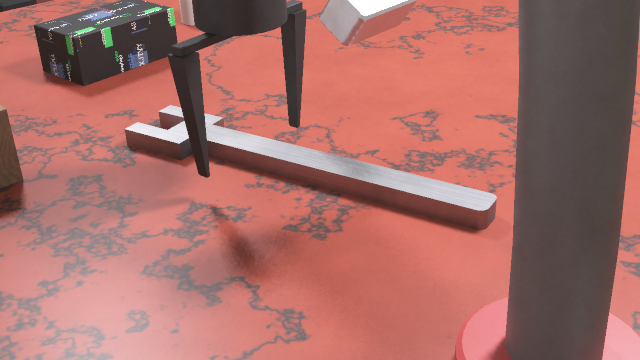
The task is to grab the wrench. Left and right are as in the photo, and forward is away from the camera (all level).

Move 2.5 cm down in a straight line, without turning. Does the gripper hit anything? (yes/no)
yes
